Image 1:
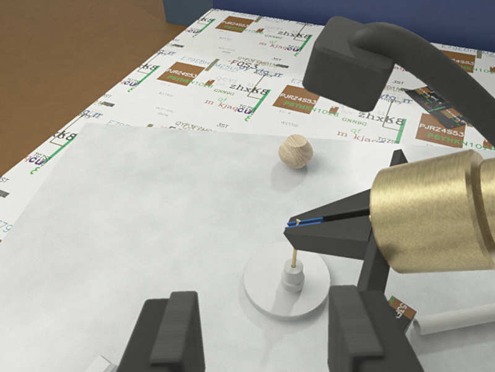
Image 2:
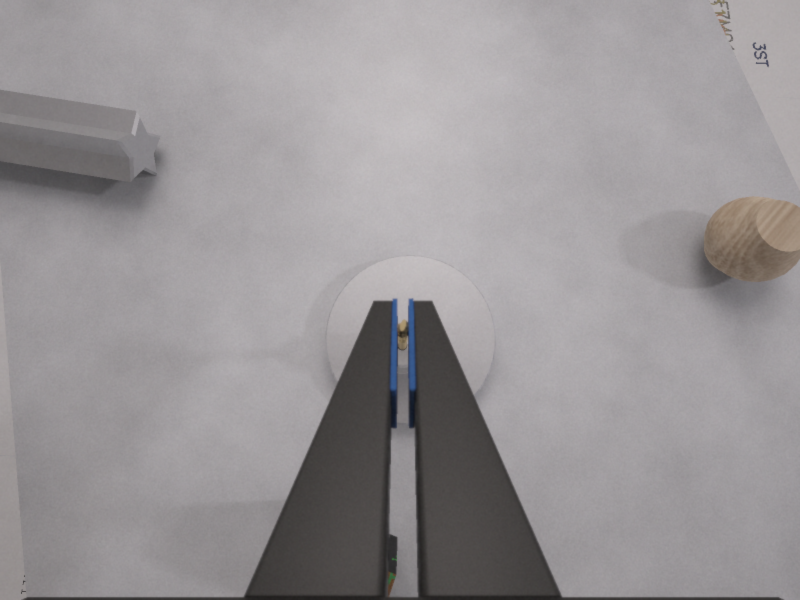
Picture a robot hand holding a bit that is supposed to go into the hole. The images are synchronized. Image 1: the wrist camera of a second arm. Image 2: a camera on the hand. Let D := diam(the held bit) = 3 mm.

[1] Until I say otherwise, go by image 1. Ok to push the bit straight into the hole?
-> Yes. It's lined up and straight, so slide it straight in.
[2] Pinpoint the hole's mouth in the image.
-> [293, 265]
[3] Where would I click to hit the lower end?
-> [293, 265]
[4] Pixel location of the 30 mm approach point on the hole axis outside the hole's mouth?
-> [295, 241]
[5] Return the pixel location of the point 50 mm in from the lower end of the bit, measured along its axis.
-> [298, 223]
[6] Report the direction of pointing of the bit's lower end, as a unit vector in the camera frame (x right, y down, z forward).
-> [0.02, 0.71, 0.71]
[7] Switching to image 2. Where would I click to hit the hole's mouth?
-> [402, 345]
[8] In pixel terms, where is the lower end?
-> [402, 345]
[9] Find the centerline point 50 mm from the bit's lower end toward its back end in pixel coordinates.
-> [403, 327]
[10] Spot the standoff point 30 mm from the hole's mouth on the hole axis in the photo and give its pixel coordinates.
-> [402, 334]
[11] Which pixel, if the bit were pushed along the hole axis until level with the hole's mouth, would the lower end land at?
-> [402, 345]
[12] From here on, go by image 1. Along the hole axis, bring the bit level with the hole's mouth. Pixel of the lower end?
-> [293, 265]
